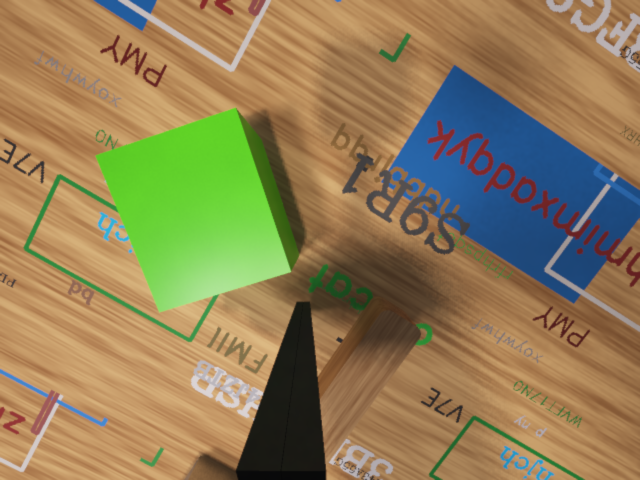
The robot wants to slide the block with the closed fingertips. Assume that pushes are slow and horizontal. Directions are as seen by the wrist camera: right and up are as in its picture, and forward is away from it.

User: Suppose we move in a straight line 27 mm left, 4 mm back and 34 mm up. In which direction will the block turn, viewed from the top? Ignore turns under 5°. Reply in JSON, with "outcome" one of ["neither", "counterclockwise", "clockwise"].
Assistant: {"outcome": "neither"}
